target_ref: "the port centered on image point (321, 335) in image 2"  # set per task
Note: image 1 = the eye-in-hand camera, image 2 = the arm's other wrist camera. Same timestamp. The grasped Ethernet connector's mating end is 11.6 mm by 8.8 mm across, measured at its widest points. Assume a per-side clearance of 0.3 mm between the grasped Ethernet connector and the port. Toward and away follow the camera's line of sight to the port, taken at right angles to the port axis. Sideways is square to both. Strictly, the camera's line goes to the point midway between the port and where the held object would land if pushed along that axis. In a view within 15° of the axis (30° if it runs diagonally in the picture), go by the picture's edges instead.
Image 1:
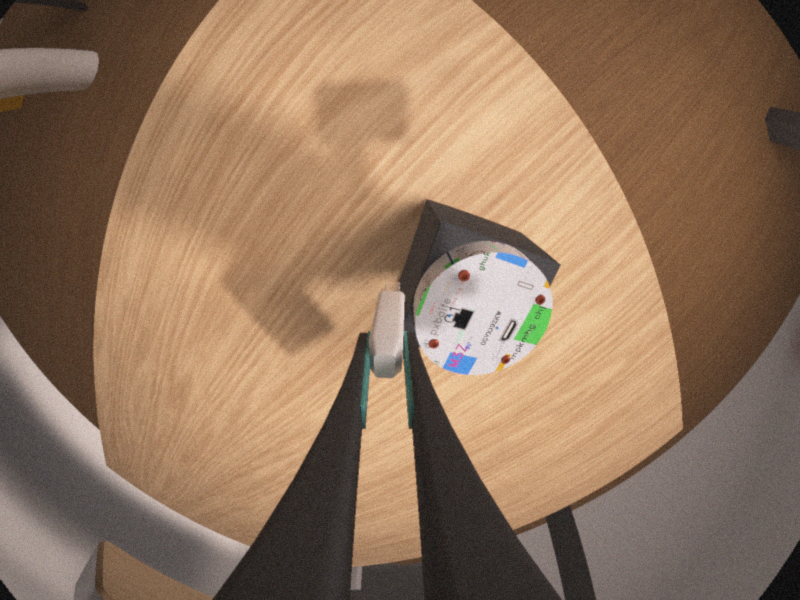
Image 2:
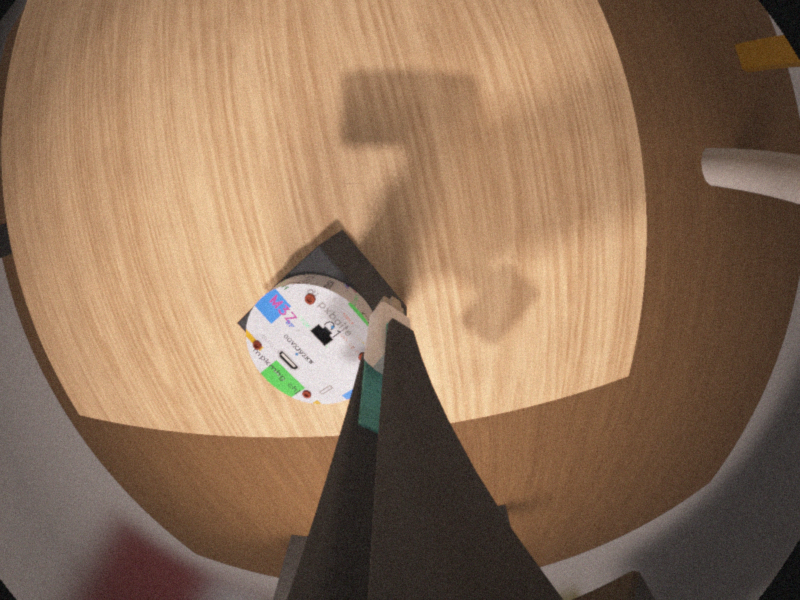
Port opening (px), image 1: [463, 319]
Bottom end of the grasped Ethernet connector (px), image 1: [392, 292]
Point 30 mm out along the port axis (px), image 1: [475, 354]
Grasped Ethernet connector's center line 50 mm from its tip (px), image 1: [385, 357]
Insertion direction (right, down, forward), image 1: [0.02, -0.49, 0.87]
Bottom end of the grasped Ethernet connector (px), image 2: [389, 307]
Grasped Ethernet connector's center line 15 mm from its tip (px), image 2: [389, 319]
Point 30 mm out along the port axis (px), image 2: [306, 364]
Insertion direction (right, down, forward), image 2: [0.05, -0.35, 0.93]
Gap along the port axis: 6 mm
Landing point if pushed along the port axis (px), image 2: [390, 302]
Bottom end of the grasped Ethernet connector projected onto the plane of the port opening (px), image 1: [392, 286]

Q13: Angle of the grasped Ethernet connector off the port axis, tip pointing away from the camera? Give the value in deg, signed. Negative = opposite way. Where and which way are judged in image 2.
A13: 2

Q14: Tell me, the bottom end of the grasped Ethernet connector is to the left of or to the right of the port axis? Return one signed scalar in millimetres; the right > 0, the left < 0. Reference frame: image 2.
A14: 28

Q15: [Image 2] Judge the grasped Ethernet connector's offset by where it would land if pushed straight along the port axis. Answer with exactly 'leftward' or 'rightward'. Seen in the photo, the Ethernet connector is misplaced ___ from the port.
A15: rightward

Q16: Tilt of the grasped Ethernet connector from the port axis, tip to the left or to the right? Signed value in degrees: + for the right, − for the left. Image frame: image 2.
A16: -2

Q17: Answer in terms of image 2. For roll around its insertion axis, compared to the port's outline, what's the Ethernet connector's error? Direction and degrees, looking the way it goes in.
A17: Counterclockwise 16°

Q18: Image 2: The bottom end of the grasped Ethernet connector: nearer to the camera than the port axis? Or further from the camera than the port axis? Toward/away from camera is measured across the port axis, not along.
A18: Nearer

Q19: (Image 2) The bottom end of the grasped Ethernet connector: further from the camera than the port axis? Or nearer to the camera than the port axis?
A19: Nearer

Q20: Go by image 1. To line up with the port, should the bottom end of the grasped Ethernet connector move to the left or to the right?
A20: Right

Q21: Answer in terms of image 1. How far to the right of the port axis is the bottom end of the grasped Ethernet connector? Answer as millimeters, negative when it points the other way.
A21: -33

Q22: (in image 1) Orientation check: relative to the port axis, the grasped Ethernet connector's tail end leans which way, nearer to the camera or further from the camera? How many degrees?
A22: Nearer, 2°

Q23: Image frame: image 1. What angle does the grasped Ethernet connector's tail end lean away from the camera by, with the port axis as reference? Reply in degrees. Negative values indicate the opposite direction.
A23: -2
